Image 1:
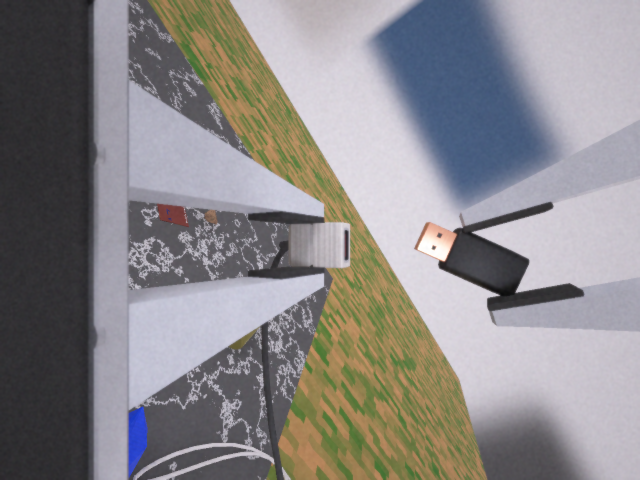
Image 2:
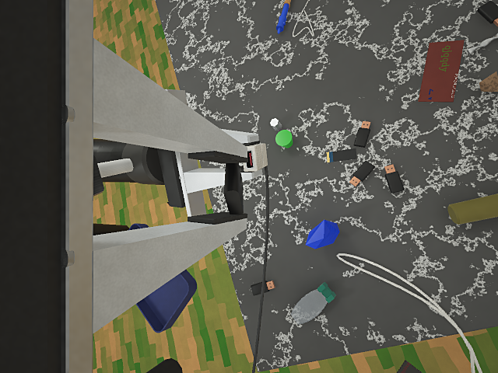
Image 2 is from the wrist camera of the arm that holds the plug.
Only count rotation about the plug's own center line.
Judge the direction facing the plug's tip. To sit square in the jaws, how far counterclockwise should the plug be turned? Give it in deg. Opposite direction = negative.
12

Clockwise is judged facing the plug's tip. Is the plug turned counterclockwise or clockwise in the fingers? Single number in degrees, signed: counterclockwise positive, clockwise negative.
-12

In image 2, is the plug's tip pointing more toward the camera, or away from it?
away
